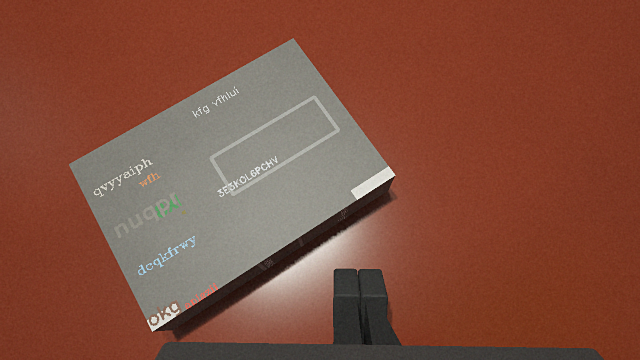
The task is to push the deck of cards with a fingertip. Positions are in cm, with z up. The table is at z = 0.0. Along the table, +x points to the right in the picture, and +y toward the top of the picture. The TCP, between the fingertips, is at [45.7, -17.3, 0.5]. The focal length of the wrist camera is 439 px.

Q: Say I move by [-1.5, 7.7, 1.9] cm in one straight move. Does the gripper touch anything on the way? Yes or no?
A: Yes

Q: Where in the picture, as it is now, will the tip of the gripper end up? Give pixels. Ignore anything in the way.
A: [314, 76]
